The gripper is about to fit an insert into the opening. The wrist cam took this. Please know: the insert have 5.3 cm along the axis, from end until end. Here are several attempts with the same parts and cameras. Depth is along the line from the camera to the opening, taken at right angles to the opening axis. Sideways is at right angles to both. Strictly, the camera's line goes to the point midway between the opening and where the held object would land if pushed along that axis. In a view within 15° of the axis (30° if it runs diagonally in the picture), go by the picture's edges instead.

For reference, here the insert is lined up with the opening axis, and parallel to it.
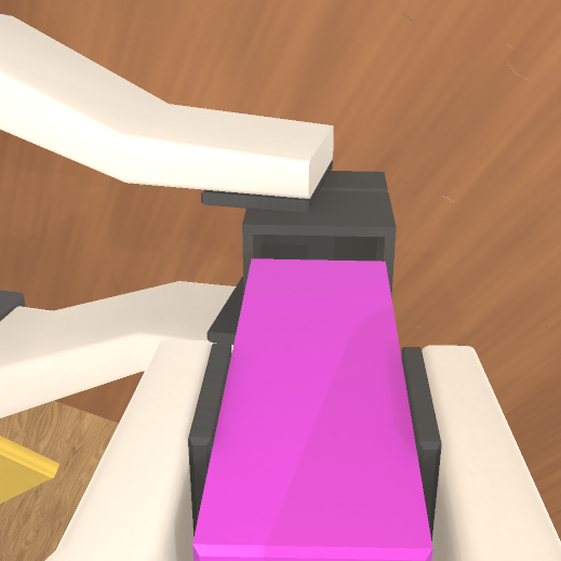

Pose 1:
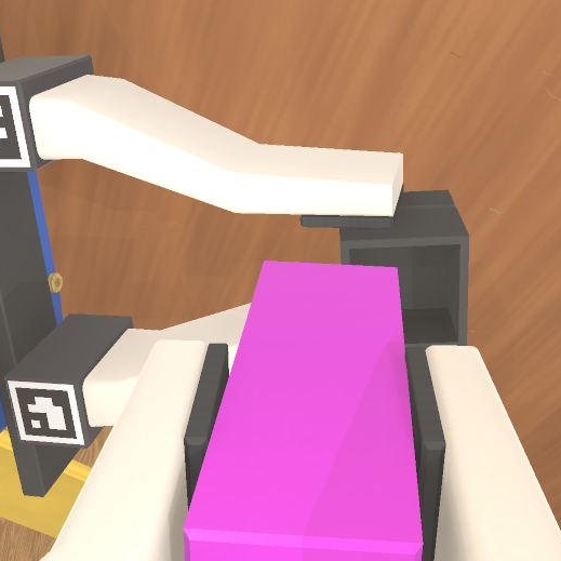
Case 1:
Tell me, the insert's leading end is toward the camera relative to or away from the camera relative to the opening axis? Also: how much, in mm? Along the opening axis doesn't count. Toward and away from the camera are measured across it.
toward, 10.5 mm
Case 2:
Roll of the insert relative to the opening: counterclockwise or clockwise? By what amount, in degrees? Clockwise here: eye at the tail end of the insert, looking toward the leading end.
clockwise, 5°
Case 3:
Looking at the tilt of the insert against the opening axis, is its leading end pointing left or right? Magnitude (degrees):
right, 3°
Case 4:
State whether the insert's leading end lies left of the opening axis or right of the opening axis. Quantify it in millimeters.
left, 12.6 mm
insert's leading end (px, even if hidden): (328, 321)
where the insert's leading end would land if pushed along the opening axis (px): (328, 250)

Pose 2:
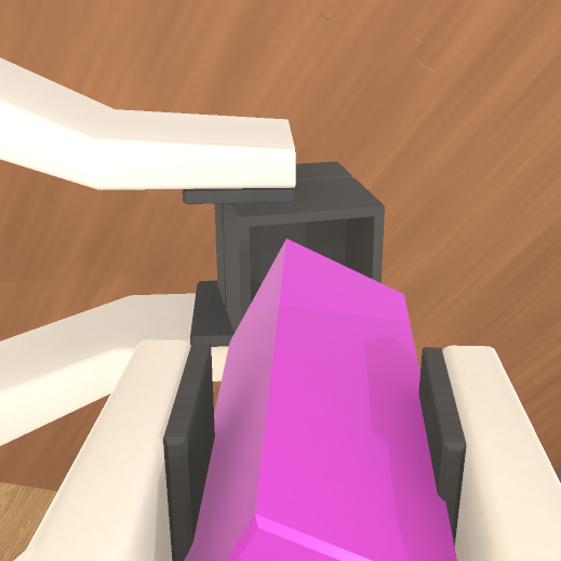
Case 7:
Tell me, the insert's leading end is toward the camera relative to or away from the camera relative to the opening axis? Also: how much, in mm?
away, 0.4 mm
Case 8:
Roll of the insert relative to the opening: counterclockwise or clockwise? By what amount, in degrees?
clockwise, 26°
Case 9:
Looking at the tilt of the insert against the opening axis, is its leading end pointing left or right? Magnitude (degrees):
right, 15°
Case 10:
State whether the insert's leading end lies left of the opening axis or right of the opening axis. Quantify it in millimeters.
left, 2.4 mm
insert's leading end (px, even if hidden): (315, 316)
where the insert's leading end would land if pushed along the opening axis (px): (300, 290)

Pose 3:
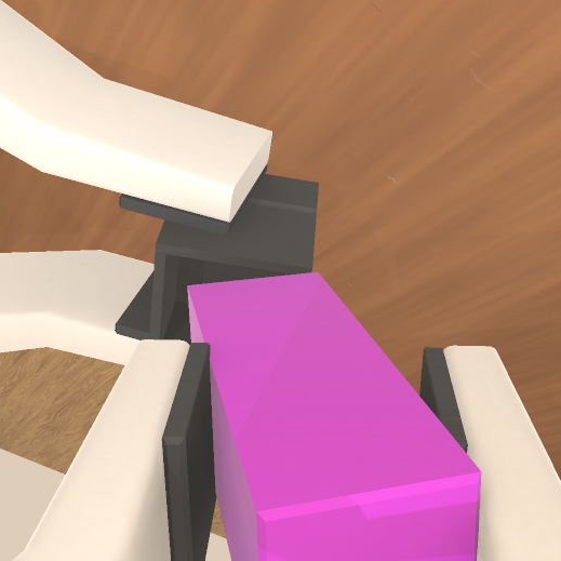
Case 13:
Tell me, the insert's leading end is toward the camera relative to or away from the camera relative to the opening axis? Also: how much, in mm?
toward, 1.3 mm
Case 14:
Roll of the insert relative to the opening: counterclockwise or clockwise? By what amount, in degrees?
counterclockwise, 9°
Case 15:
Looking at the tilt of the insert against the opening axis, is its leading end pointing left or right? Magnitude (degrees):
left, 13°
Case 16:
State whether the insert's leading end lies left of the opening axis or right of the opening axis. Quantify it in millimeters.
right, 4.8 mm
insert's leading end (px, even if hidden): (255, 338)
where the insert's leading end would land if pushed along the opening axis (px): (259, 315)

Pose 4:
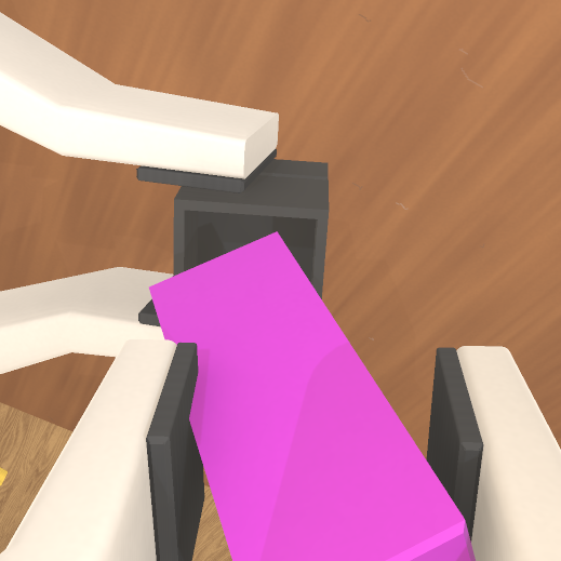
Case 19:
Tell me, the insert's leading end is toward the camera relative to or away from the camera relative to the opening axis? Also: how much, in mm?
away, 1.6 mm
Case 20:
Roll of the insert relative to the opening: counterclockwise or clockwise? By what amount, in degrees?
counterclockwise, 21°
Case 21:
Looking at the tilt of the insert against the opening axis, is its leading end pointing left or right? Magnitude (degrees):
left, 21°
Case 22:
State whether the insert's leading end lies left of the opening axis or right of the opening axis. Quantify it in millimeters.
left, 0.9 mm
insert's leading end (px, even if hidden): (234, 308)
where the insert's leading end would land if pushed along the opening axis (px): (240, 283)

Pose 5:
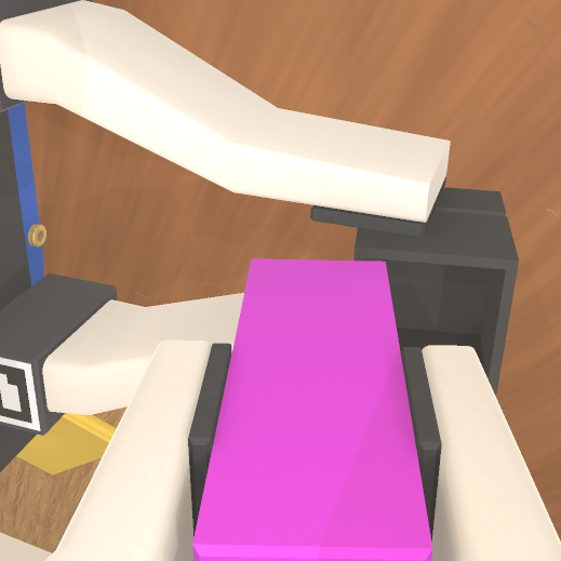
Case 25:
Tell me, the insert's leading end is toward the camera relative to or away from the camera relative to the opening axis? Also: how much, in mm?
toward, 0.1 mm
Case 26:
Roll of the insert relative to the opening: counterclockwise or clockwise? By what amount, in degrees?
counterclockwise, 1°
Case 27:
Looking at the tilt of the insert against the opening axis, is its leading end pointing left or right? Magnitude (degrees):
left, 6°
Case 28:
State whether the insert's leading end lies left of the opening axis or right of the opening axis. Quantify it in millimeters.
left, 15.9 mm
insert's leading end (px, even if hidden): (317, 316)
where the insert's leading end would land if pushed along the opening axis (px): (318, 312)
